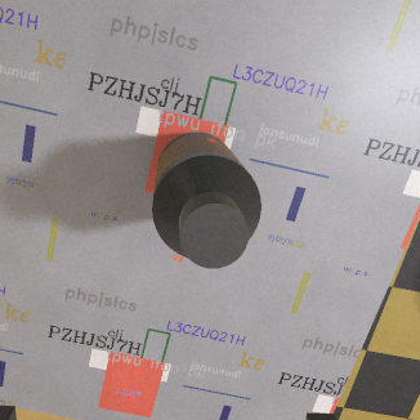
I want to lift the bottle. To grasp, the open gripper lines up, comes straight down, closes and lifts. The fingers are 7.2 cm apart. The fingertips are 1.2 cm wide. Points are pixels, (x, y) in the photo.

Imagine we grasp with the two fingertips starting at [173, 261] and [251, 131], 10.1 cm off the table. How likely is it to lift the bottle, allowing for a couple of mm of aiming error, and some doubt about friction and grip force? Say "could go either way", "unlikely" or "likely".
likely
